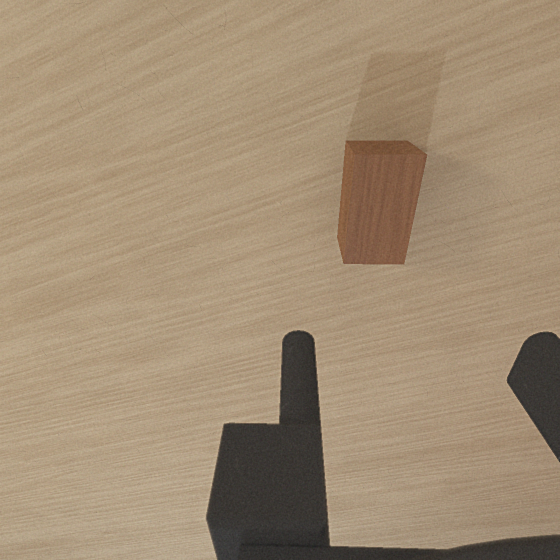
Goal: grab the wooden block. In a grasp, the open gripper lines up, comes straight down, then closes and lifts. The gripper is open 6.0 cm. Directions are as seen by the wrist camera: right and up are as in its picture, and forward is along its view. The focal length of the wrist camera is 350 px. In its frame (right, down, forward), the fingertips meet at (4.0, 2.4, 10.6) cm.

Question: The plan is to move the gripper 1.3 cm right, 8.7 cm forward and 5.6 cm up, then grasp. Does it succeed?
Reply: No.
